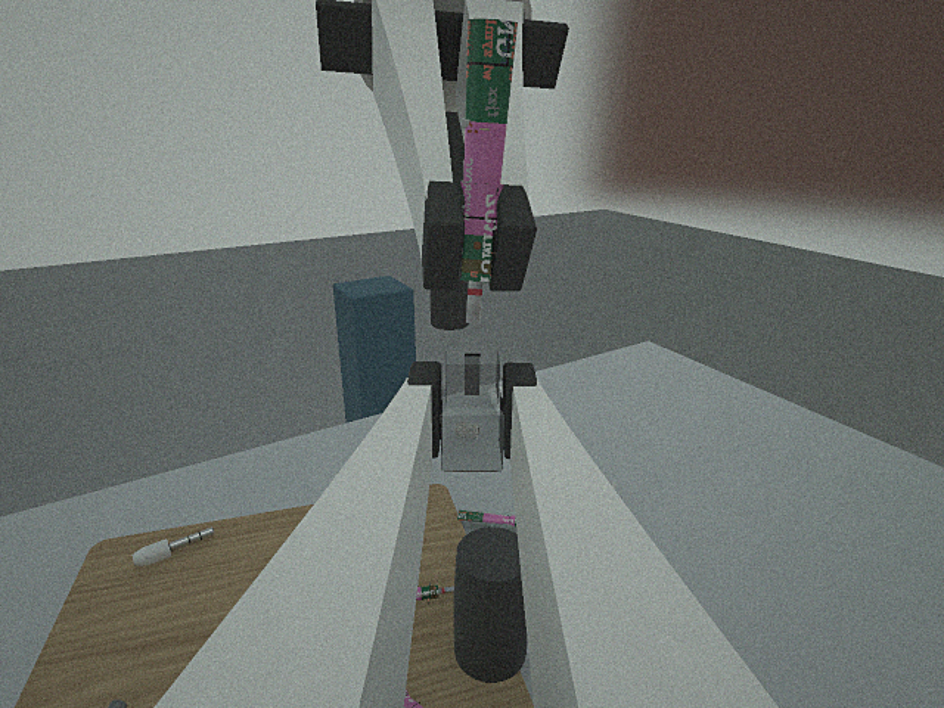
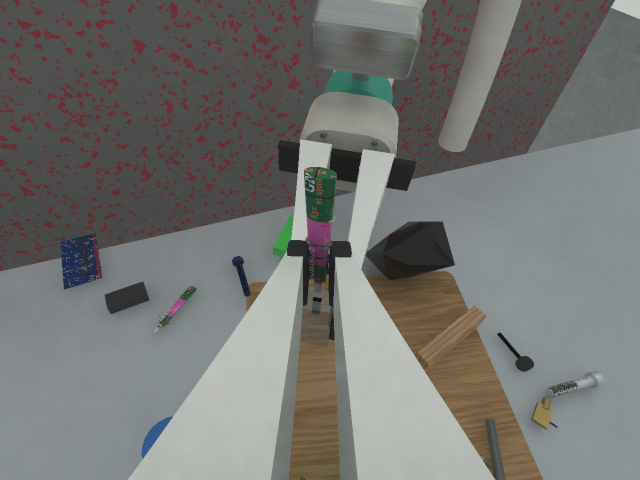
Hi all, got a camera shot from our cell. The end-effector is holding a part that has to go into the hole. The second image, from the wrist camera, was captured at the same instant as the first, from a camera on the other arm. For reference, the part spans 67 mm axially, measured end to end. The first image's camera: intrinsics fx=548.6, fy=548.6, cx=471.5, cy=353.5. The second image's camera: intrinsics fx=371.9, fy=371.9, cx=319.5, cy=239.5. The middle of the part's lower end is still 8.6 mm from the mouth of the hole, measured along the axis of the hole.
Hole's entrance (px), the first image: (472, 354)
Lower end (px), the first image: (473, 322)
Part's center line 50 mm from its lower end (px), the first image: (486, 111)
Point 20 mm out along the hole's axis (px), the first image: (473, 280)
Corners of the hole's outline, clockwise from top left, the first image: (464, 353), (480, 353), (480, 356), (464, 356)
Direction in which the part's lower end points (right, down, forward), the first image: [-0.06, 0.92, 0.38]
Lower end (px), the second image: (318, 291)
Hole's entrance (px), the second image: (317, 299)
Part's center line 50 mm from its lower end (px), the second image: (319, 212)
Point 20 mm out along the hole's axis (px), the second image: (320, 274)
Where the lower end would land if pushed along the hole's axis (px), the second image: (316, 301)
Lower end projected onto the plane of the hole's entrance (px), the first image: (472, 353)

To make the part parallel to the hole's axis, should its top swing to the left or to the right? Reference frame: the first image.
Left

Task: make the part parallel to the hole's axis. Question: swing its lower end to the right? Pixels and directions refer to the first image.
Yes

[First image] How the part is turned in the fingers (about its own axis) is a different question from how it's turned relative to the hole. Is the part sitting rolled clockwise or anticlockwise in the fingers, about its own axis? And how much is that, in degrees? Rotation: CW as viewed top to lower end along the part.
Unclear from this view: probably between 35 degrees clockwise and 0 degrees. A closer look or another angle would help.

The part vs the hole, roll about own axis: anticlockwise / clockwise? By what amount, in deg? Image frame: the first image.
Unclear from this view: somewhere between 14 degrees clockwise and 22 degrees anticlockwise. A closer look or another angle would help.

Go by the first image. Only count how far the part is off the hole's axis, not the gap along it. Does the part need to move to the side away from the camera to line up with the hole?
No

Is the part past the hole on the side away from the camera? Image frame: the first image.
Yes
